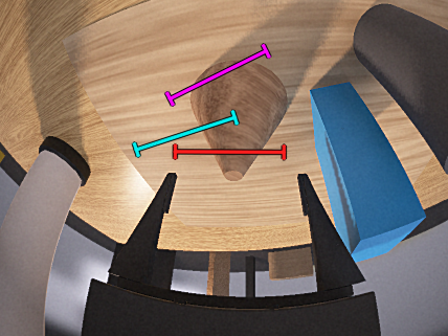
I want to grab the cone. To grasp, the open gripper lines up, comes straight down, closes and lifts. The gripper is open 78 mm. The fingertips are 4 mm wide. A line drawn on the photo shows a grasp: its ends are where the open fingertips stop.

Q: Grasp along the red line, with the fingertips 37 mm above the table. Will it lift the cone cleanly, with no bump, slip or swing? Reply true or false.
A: false
